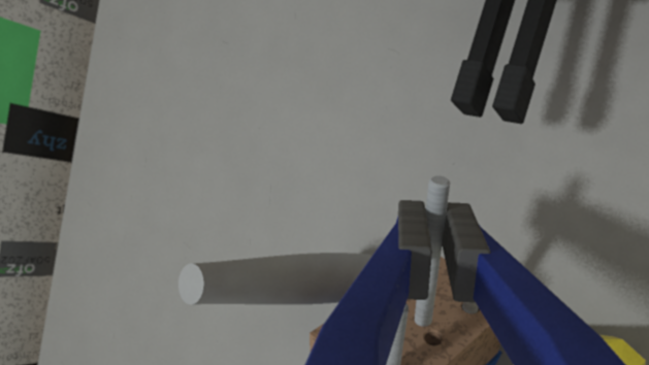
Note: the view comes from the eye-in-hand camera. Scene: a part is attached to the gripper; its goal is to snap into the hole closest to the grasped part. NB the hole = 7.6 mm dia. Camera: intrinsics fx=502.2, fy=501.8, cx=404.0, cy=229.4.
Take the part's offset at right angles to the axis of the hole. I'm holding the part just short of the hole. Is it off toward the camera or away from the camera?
It's off toward the camera.

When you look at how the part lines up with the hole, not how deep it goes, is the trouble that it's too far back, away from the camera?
No

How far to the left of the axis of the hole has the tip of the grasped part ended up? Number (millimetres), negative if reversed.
+5.4

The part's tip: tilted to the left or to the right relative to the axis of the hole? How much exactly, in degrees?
2° right

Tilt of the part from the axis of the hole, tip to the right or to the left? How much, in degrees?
2° right
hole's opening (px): (433, 337)
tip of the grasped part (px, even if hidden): (423, 321)
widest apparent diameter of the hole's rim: 18 px
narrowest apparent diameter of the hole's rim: 14 px
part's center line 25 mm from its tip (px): (428, 274)
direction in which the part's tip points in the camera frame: [-0.06, 0.80, 0.59]
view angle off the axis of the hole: 41°
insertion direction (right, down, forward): [-0.09, 0.79, 0.61]
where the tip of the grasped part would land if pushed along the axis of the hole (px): (419, 339)
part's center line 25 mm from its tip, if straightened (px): (430, 276)
